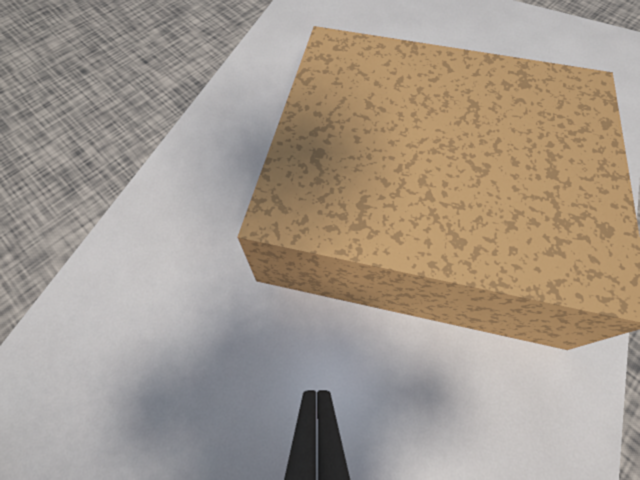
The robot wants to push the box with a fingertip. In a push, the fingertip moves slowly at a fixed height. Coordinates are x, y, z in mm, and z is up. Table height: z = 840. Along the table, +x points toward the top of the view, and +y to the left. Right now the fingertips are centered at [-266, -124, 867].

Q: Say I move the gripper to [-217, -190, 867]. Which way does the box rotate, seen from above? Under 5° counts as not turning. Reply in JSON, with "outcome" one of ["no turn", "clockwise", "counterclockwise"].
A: {"outcome": "counterclockwise"}
